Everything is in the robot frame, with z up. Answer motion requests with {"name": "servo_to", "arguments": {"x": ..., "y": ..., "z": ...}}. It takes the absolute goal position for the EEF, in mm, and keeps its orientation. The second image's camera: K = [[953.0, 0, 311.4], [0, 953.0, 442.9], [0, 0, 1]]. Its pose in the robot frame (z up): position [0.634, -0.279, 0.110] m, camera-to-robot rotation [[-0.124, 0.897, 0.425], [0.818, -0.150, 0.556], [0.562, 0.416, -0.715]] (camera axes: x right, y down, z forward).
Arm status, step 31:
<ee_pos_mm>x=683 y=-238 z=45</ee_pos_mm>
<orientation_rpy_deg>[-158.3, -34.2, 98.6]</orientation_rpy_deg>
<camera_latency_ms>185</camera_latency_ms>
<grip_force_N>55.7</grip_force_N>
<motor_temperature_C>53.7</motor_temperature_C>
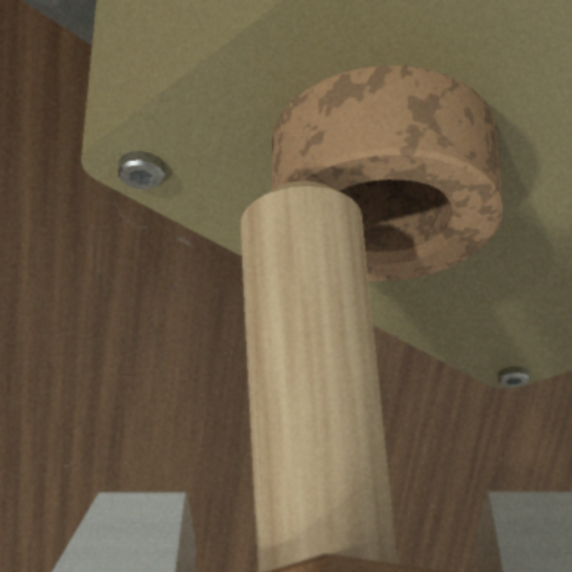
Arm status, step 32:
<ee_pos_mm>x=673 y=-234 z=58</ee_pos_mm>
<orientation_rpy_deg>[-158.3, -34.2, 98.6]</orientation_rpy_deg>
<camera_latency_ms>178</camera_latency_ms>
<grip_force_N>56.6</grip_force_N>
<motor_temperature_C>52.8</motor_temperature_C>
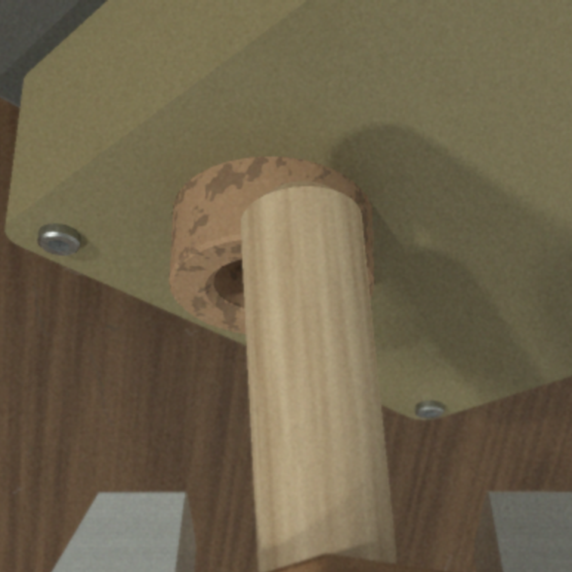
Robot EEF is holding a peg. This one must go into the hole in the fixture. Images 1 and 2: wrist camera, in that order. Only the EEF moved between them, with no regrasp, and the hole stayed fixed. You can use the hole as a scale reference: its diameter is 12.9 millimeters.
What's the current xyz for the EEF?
x=673 y=-234 z=58
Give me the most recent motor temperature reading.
52.8 C
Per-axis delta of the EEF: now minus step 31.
x=-10 y=4 z=13
